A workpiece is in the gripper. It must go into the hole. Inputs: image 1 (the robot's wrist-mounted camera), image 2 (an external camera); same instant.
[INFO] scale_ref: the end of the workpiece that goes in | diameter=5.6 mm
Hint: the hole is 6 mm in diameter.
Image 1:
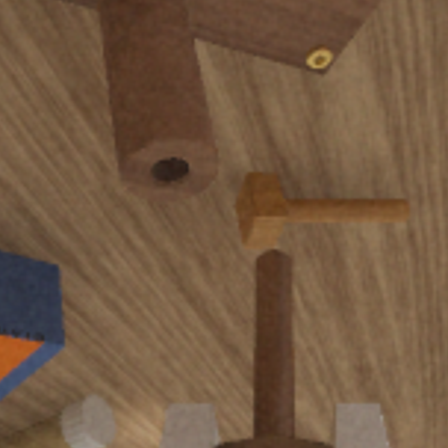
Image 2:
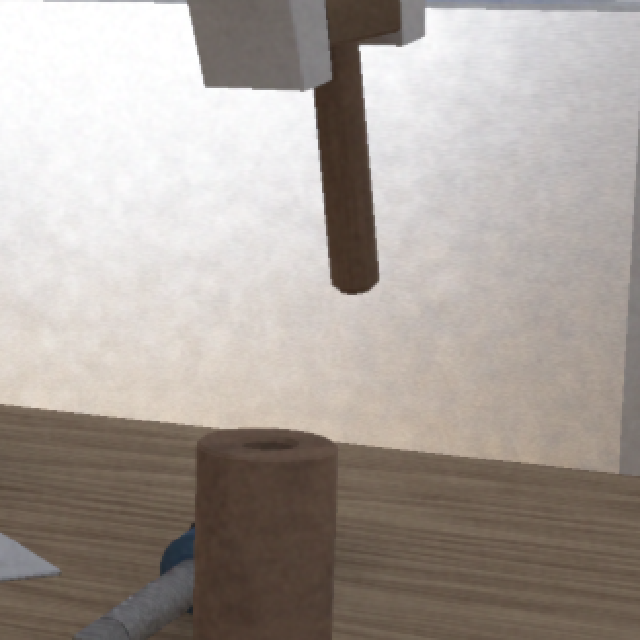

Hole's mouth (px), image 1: x=170, y=172
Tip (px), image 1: x=274, y=255
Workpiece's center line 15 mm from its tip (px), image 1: x=274, y=346
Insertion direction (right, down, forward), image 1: [-0.20, -0.84, 0.50]
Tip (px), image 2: x=355, y=289
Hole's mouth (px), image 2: x=267, y=442
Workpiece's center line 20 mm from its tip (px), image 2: x=341, y=122
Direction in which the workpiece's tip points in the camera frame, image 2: [0.13, 0.94, 0.32]
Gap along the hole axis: 1.64 cm
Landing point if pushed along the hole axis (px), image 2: x=351, y=427
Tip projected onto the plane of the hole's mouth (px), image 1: x=253, y=170
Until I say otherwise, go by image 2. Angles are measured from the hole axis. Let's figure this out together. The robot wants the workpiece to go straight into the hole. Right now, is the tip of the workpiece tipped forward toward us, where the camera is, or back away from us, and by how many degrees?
Back away from us, 10 degrees.
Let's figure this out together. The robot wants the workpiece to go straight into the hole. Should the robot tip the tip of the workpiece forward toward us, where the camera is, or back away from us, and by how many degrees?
Forward toward us, 10 degrees.
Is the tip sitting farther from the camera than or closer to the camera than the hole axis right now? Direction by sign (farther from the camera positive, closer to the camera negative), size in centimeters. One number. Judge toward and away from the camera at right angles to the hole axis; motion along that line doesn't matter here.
+0.96
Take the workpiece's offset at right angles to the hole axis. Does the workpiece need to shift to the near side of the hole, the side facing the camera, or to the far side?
near
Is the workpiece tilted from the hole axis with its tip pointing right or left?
Right
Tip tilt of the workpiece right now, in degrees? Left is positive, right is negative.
-7°
